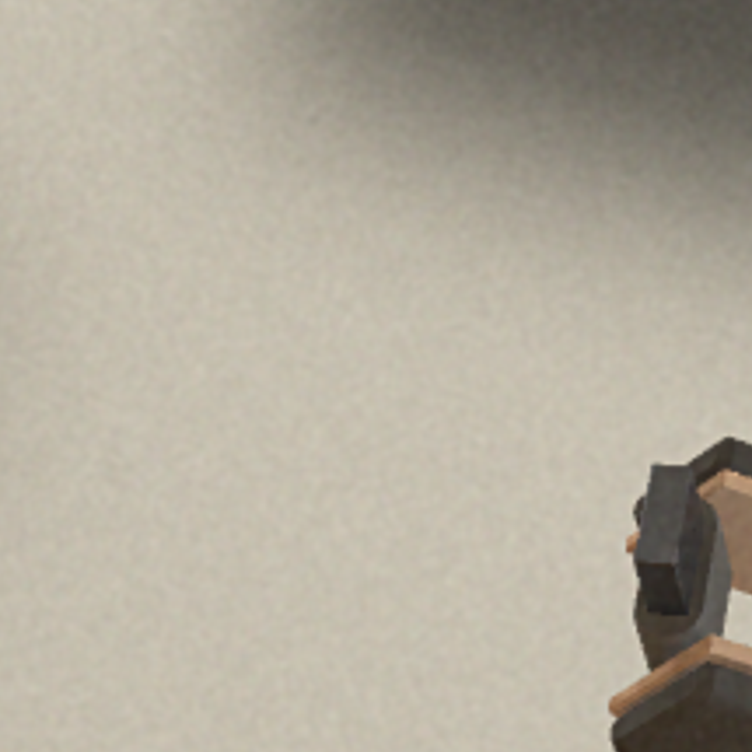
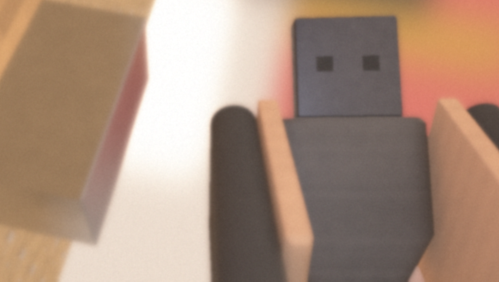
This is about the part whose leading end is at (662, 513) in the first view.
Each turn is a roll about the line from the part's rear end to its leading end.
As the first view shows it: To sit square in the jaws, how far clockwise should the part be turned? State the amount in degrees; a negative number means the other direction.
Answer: -4
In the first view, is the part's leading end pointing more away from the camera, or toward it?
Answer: toward
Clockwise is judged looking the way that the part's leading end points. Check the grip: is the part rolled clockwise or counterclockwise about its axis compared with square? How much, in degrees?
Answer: counterclockwise, 4°
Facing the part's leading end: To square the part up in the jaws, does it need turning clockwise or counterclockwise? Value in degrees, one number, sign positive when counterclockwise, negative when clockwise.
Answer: 4
